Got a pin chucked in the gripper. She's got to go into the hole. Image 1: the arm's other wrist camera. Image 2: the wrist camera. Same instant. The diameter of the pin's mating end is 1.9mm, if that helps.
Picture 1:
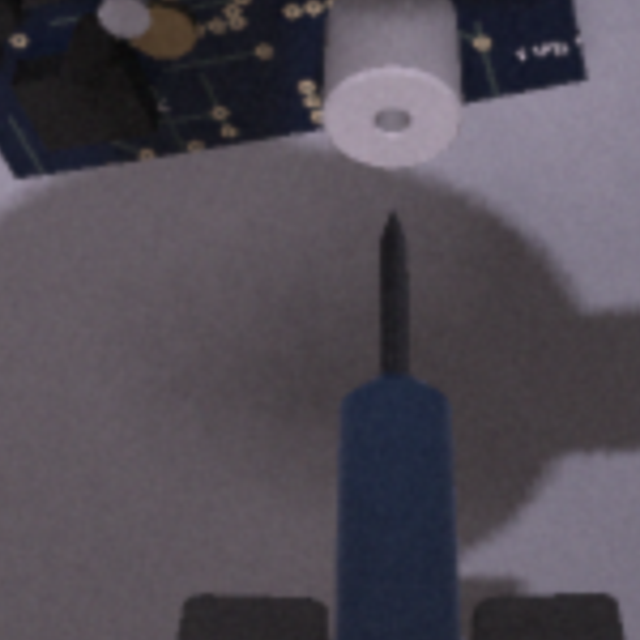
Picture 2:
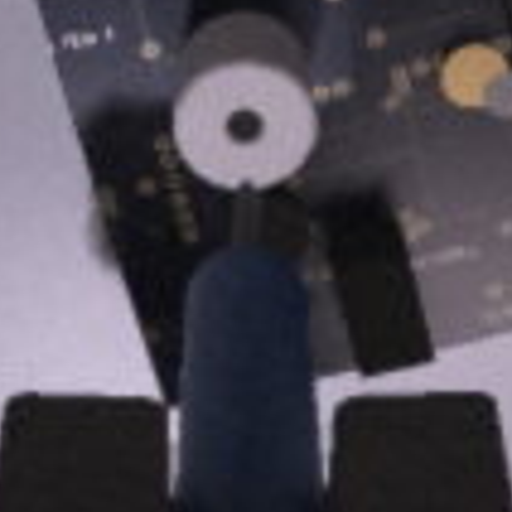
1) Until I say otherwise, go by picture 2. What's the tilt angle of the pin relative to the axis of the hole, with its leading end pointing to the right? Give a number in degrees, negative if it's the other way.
0
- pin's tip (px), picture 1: [393, 211]
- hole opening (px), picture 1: [392, 122]
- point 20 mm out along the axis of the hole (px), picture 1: [394, 347]
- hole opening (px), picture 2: [244, 126]
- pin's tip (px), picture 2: [245, 180]
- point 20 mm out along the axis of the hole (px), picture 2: [247, 253]
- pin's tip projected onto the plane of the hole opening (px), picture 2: [244, 129]
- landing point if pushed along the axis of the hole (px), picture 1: [392, 120]
